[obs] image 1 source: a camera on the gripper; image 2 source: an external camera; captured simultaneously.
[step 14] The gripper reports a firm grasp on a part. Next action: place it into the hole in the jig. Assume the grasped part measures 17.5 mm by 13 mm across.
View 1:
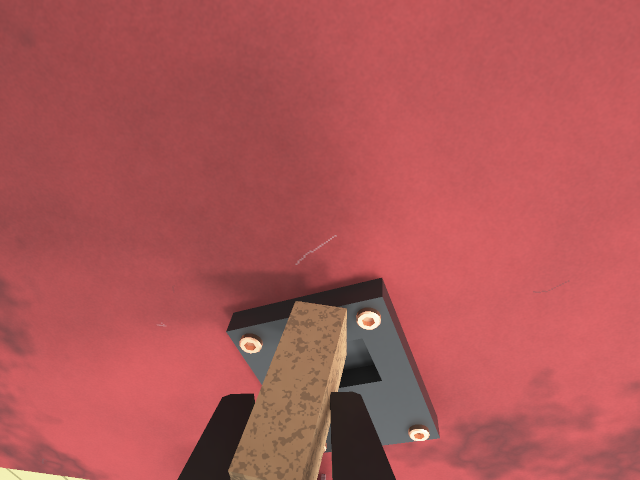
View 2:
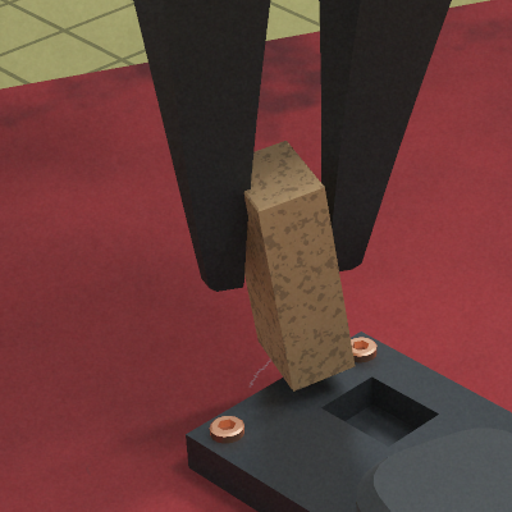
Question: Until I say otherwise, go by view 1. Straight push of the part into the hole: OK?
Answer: Not yet. Tilt the part's tail end 7° right and 4° toward the camera, pivoting on its tip. Turn it 20° counterclockwise, as seen from its tail end. Shift the part 8.5 mm right and 17.5 mm away from the camera. Then guide it straight in.
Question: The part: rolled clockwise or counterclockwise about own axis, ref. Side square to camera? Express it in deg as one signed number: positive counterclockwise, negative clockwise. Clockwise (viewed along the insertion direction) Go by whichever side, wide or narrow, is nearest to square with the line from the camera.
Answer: +13
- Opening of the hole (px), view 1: (349, 364)
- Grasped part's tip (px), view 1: (322, 327)
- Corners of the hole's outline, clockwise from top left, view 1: (316, 347), (362, 338), (382, 380), (338, 388)
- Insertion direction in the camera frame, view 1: [0.11, -0.55, 0.83]
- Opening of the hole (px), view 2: (380, 410)
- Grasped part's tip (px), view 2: (306, 355)
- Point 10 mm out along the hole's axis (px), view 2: (378, 368)
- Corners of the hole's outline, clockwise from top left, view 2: (320, 407), (371, 376), (439, 414), (388, 446)
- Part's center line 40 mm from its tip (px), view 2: (275, 191)
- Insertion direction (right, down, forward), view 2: [-0.01, 0.86, 0.51]
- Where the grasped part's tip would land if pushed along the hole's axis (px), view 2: (307, 372)
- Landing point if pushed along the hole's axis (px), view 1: (323, 316)
